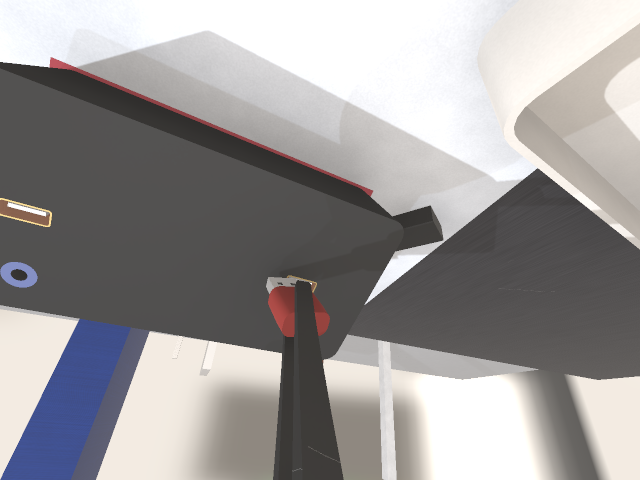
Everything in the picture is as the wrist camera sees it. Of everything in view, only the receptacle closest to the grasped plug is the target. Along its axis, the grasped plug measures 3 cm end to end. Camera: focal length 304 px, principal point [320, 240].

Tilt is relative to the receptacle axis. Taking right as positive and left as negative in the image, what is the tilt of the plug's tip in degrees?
-11°
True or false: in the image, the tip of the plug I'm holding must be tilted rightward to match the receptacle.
True
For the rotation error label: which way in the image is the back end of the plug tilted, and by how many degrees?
Right, 11°
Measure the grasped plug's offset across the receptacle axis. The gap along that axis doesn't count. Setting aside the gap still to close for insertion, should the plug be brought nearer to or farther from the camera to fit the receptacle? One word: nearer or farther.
farther
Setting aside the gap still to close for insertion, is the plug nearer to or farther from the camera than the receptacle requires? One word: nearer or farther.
nearer
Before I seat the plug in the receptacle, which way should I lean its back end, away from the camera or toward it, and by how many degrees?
Away from the camera, by 4 degrees.
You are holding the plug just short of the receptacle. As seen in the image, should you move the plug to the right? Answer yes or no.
Yes
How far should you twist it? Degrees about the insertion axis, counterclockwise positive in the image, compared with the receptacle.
-8
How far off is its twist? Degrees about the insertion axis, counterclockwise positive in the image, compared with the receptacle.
+8
